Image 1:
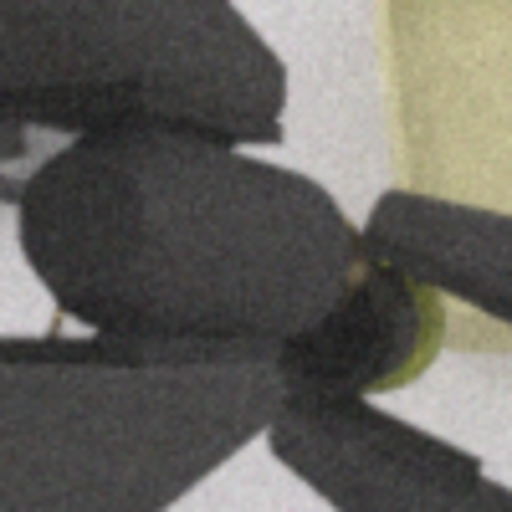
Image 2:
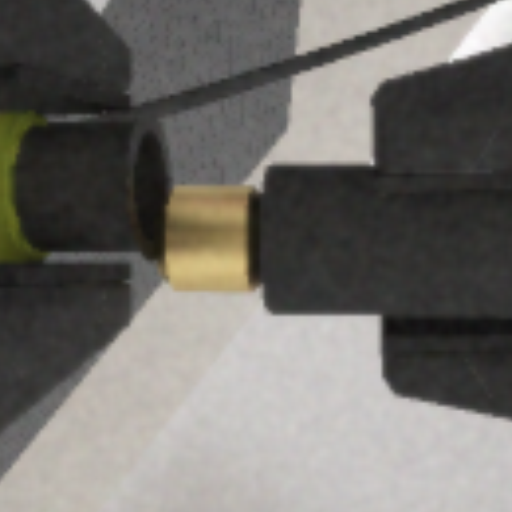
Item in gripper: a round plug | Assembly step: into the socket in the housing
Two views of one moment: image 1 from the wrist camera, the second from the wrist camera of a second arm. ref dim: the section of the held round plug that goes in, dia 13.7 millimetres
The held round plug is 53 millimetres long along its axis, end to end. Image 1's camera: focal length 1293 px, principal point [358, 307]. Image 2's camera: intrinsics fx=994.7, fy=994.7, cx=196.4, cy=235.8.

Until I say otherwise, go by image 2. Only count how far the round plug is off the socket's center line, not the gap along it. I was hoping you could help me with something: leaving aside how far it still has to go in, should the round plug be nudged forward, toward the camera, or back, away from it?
forward
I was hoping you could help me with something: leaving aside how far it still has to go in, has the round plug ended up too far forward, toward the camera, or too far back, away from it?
back
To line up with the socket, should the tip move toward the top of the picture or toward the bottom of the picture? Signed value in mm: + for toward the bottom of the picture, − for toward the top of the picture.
-7
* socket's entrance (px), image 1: [321, 323]
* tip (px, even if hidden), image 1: [319, 261]
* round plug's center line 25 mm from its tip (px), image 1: [228, 245]
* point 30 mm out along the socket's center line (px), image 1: [222, 325]
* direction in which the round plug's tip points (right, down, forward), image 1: [0.35, 0.03, 0.94]
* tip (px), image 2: [162, 238]
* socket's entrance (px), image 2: [150, 186]
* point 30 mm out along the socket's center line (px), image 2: [392, 182]
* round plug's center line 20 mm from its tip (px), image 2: [316, 239]
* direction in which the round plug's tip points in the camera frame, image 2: [-0.98, 0.00, 0.20]
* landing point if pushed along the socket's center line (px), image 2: [158, 238]
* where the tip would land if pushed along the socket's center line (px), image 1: [320, 261]
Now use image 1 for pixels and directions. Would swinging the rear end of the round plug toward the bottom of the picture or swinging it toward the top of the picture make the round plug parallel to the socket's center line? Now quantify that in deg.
1° down
